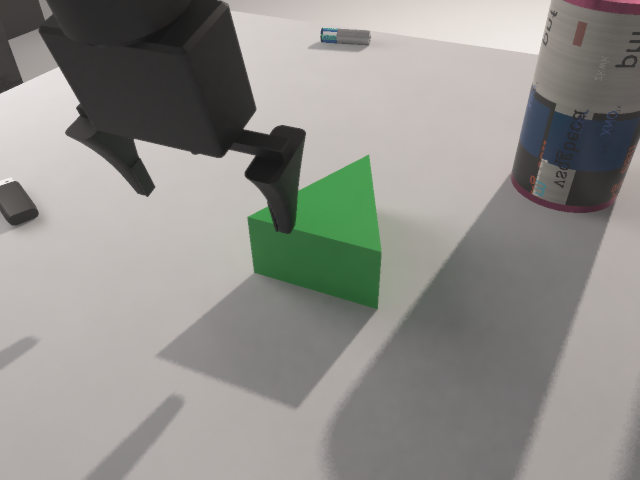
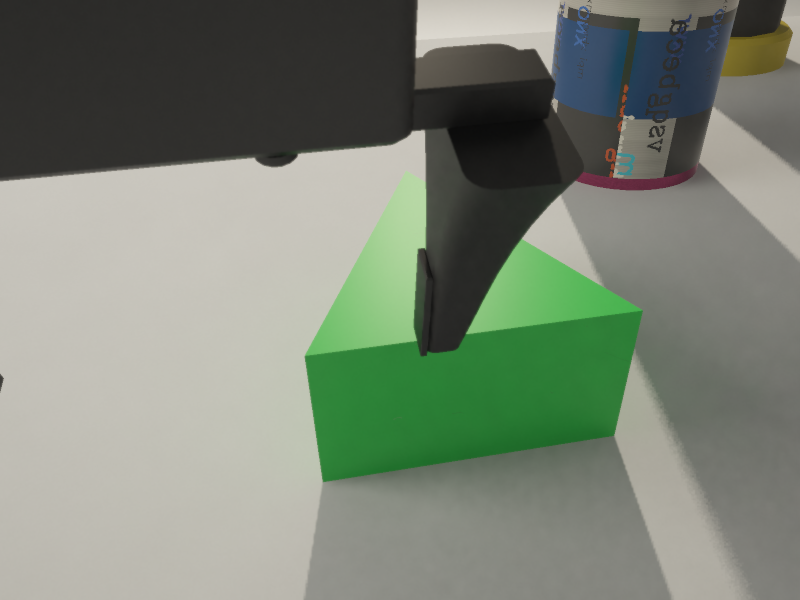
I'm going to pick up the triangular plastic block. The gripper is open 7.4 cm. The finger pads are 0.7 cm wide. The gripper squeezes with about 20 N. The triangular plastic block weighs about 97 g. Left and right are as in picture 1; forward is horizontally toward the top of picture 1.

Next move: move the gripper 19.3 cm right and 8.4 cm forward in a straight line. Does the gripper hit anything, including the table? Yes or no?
Yes
